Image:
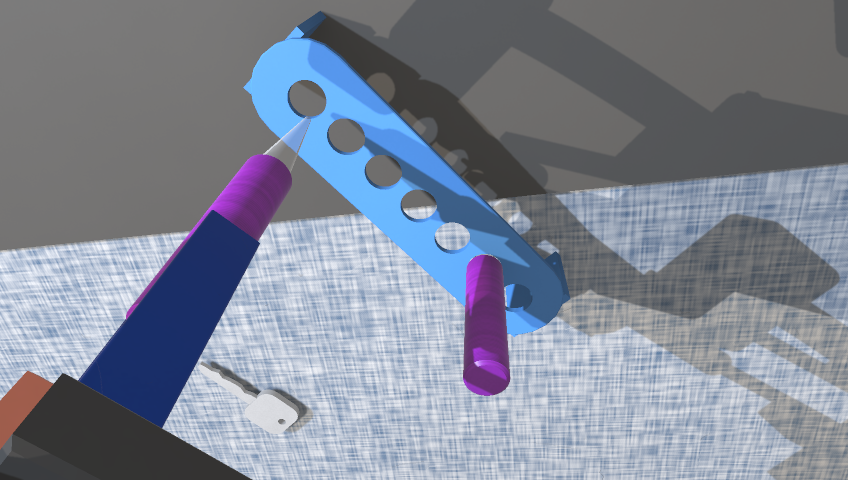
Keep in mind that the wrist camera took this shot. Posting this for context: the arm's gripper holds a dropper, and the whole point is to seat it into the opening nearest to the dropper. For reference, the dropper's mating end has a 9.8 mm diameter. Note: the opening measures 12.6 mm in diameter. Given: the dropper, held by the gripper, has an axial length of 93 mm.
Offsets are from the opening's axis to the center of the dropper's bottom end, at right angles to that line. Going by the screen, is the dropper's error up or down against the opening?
The error is down on the screen.
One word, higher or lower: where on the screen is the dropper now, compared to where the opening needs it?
lower
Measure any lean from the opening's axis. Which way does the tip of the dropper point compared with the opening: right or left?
Right
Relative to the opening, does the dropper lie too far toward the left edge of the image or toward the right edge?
It lies too far toward the right edge.
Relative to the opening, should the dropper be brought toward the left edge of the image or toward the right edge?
It should be brought toward the left edge.
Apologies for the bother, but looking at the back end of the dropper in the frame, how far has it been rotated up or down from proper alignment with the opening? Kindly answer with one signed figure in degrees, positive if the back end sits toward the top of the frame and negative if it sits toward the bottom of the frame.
-7°
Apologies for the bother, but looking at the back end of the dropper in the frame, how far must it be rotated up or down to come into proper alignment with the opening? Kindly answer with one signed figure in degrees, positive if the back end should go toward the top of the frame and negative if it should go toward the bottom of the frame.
+7°
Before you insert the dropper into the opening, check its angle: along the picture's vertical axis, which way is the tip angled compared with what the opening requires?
Up
